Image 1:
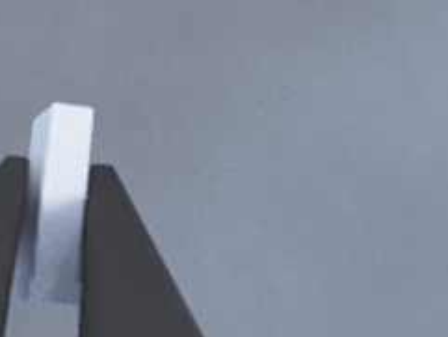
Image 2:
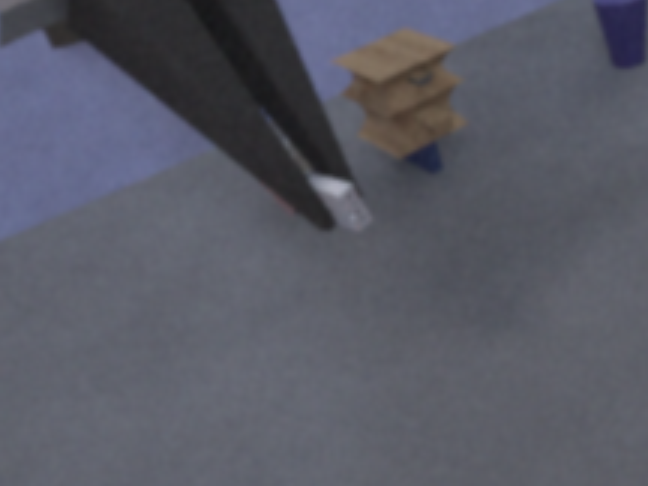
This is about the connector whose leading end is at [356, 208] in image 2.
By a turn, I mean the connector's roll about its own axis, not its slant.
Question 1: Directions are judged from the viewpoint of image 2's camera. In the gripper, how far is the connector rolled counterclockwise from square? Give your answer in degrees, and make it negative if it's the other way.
11

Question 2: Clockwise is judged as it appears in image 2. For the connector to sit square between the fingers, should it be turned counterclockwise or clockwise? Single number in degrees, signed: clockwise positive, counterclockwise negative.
11

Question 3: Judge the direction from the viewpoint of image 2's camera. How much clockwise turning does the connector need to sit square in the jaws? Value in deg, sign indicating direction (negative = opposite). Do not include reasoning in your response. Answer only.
11

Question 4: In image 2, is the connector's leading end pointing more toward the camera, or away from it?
Toward

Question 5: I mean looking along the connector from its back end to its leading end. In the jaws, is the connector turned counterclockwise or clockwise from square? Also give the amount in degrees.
Clockwise, 11°
